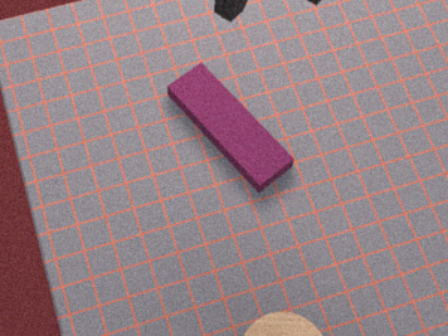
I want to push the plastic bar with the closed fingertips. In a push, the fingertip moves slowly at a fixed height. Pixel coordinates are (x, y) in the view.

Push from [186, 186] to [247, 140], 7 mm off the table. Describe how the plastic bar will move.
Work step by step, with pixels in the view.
In the view, it goes mostly right.
The center of mass is at [229, 126].
The push's line passes below the center of mass.
Pushing right, below the center of mass, turns it counterclockwise.
Answer: It slides, and turns counterclockwise by about 30° (seen from above).
